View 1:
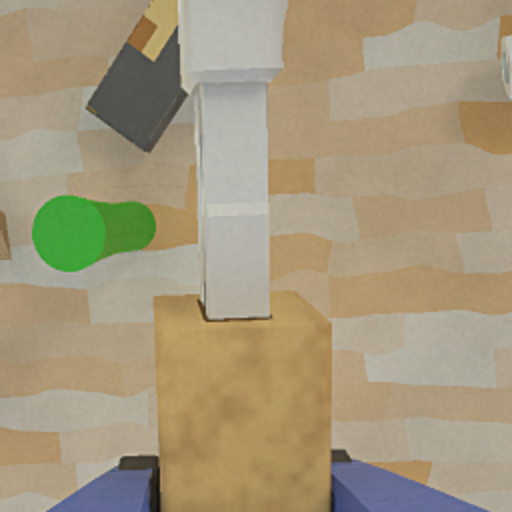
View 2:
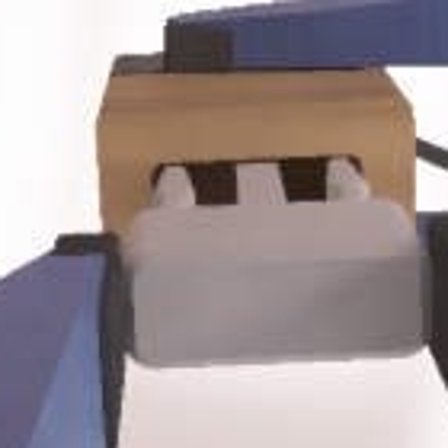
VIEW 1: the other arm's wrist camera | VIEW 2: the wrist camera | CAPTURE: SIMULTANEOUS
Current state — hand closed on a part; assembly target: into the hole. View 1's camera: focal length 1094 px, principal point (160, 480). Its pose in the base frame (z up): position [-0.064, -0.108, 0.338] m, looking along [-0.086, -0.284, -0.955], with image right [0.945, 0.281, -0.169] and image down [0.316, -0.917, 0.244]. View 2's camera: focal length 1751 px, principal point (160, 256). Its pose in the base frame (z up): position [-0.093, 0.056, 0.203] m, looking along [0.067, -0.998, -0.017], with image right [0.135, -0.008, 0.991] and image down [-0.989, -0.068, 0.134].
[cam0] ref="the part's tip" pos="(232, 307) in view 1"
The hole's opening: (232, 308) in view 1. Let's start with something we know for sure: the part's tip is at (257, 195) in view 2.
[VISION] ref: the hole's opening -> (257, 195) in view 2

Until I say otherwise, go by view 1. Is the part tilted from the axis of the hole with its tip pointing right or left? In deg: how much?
0 degrees

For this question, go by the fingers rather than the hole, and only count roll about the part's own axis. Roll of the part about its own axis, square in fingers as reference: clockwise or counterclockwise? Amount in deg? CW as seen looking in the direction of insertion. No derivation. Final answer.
0 degrees
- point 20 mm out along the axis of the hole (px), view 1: (228, 129)
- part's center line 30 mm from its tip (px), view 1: (226, 31)
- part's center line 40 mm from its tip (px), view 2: (276, 304)
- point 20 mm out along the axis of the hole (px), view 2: (265, 242)
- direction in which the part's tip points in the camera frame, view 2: [0.01, -0.25, 0.97]
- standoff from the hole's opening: 0 mm
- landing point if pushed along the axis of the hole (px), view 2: (257, 195)
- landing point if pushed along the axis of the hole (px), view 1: (232, 308)
